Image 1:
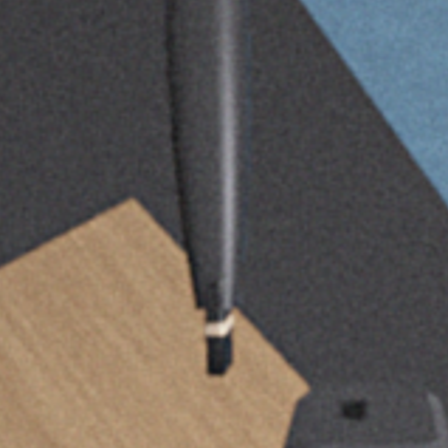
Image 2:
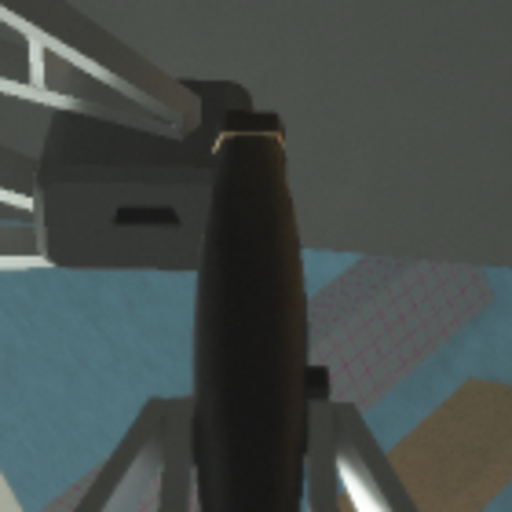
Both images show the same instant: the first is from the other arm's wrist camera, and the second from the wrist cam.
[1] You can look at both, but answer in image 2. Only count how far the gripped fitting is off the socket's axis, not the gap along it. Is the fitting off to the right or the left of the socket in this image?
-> The right

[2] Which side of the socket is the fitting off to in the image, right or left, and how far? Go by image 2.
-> Right, 10.1 mm

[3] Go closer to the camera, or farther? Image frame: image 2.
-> Farther.

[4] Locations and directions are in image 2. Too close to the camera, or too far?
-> Too close.

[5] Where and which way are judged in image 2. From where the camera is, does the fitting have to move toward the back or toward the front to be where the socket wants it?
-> back

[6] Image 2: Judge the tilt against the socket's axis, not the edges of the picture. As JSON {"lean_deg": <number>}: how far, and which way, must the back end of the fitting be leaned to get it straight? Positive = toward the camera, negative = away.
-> {"lean_deg": -2}

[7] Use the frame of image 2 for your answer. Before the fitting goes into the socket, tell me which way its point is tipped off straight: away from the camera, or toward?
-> Away

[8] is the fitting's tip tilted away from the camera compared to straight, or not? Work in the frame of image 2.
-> yes
